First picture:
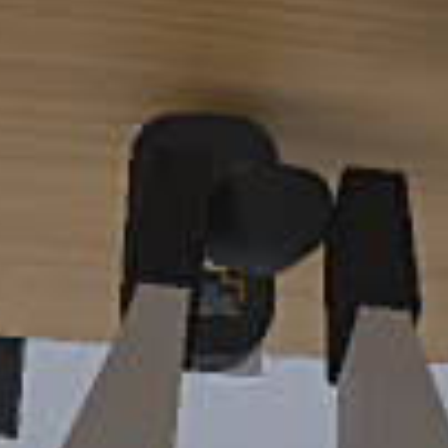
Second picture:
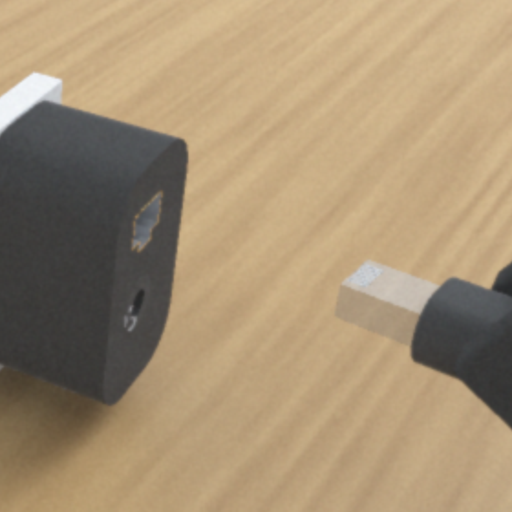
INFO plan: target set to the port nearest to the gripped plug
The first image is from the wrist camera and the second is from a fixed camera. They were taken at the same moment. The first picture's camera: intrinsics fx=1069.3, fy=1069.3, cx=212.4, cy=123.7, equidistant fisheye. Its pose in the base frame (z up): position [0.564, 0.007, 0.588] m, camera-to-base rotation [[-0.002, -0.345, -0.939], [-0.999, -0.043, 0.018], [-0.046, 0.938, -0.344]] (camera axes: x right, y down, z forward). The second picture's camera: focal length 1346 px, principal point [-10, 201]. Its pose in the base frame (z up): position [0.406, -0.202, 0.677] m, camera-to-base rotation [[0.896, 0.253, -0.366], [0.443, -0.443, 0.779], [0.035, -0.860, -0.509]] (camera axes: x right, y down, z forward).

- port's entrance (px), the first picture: [211, 295]
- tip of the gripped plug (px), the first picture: [228, 251]
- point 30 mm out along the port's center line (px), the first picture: [221, 265]
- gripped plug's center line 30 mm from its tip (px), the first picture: [270, 212]
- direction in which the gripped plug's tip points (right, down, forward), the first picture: [-0.20, 0.31, 0.93]
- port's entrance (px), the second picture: [146, 219]
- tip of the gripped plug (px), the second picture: [350, 287]
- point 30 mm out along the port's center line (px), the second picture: [298, 267]
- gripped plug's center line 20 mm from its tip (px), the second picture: [459, 328]
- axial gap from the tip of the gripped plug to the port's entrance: 40 mm
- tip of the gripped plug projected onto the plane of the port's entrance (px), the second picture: [145, 222]
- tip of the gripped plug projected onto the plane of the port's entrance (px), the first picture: [214, 294]

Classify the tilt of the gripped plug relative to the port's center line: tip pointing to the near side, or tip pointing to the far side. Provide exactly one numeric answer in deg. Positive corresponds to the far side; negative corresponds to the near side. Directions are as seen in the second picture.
7.3

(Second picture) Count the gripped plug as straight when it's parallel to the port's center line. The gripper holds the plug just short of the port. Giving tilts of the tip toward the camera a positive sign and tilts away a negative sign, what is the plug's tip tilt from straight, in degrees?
-7.3°

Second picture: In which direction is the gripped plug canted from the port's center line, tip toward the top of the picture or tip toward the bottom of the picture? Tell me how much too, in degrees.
up, 3.2°

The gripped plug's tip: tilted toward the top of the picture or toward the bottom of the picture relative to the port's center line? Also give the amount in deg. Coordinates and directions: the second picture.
up, 3.2°

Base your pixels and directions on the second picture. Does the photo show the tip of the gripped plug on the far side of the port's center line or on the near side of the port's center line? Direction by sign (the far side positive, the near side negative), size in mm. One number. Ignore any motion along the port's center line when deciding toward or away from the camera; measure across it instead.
0

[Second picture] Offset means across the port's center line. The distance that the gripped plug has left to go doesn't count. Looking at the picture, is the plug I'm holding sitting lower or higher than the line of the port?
lower

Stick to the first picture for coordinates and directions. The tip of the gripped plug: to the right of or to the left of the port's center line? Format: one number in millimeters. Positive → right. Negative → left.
1
